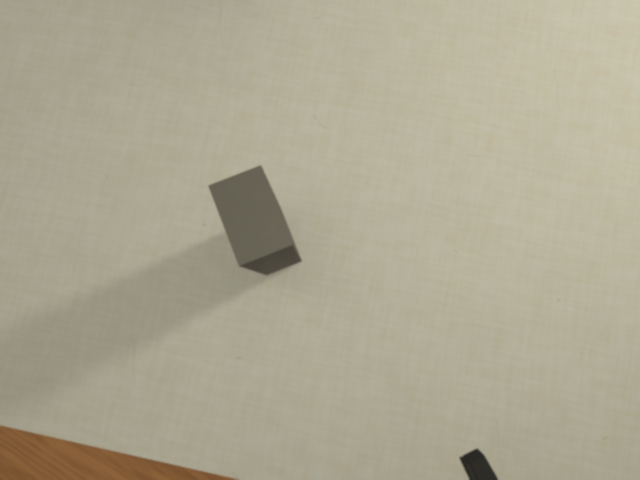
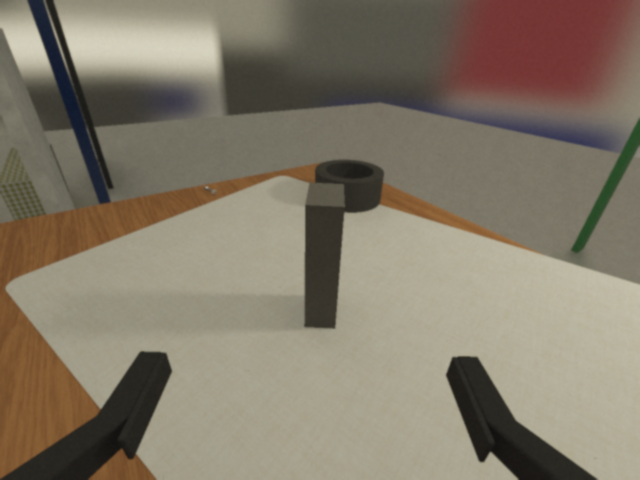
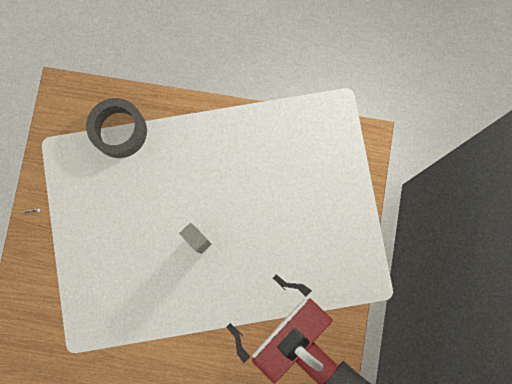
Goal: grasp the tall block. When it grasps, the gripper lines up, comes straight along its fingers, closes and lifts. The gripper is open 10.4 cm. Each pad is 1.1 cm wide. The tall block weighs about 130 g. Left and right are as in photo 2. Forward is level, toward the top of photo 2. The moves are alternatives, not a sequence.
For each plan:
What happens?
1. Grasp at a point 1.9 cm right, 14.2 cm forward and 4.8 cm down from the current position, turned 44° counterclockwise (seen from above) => It slips out as the fingers close.
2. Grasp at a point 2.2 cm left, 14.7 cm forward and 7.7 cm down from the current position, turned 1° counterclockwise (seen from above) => It's held firmly, and lifts cleanly.
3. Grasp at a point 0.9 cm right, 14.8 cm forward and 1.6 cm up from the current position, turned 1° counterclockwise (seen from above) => The fingers miss it, and close on air.
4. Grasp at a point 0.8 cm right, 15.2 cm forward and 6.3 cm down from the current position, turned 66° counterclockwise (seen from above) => It's held firmly, and lifts cleanly.
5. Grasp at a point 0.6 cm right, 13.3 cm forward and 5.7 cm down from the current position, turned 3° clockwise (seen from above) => It's held firmly, and lifts cleanly.
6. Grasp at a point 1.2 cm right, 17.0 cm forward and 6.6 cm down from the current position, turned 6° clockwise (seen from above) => It's held firmly, and lifts cleanly.
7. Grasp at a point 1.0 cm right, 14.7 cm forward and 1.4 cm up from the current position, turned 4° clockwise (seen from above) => The fingers miss it, and close on air.
